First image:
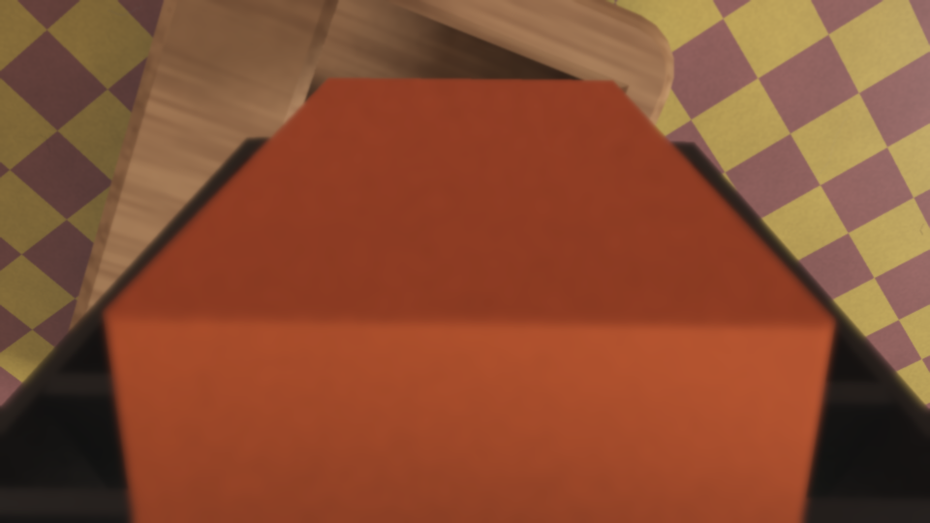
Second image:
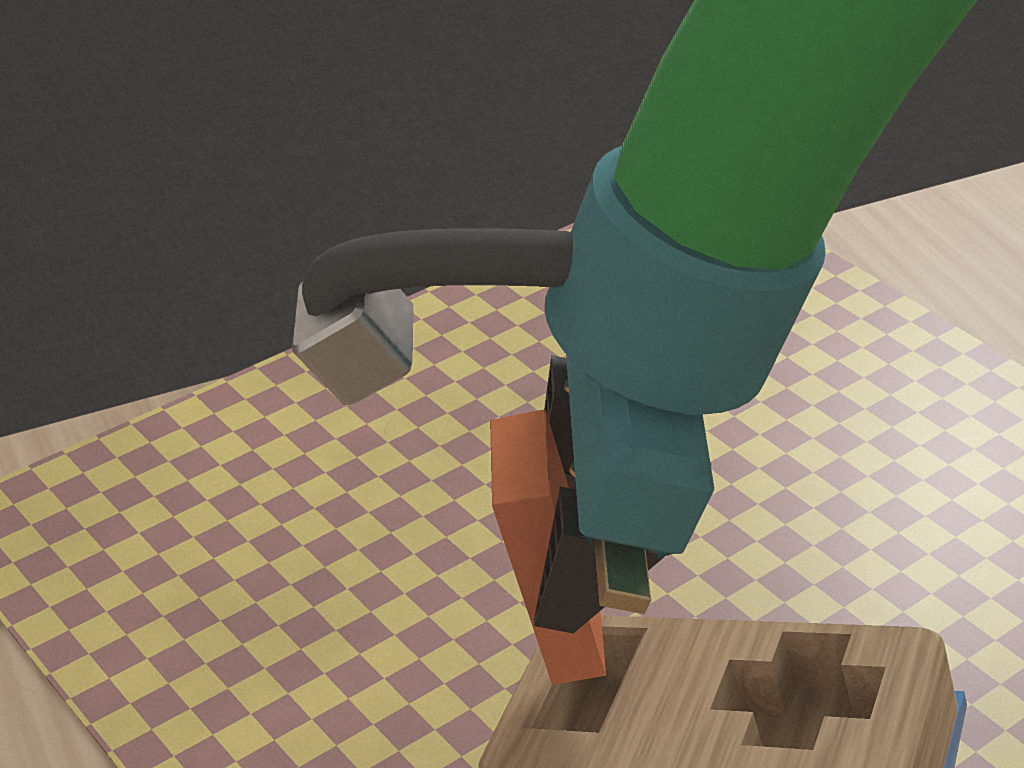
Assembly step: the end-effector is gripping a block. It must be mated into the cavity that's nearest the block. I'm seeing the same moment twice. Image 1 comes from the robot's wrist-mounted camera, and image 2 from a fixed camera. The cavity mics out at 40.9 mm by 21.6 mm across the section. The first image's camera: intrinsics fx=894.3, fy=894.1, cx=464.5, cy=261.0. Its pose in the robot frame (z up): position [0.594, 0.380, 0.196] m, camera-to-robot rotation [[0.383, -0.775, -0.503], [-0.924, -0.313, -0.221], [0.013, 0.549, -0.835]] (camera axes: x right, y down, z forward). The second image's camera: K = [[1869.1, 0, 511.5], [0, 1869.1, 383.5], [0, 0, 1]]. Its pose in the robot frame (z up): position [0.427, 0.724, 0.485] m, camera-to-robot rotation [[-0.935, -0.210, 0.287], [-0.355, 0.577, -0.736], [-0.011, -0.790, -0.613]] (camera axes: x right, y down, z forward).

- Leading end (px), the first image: [470, 141]
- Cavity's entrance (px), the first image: [455, 113]
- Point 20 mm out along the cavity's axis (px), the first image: [474, 138]
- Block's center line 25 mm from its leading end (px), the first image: [469, 197]
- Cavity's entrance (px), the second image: [586, 677]
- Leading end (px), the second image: [576, 635]
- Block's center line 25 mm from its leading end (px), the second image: [557, 576]
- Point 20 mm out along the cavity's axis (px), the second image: [568, 626]
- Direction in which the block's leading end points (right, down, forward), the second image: [0.23, 0.75, 0.62]
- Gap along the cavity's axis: 15.9 mm
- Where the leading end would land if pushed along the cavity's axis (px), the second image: [589, 676]
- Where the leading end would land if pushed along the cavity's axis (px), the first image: [456, 120]
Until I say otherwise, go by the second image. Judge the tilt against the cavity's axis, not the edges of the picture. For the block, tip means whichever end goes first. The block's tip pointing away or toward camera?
away
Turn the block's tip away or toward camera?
toward
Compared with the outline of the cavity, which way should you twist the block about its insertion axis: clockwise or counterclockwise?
Twist it clockwise.
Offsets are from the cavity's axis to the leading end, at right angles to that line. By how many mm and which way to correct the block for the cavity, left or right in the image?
1.1 mm left
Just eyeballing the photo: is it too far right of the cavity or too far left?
It's too far right.
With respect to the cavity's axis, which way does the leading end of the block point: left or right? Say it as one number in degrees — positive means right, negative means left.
-1
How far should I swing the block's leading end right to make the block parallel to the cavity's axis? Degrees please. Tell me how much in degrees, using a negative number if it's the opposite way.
1
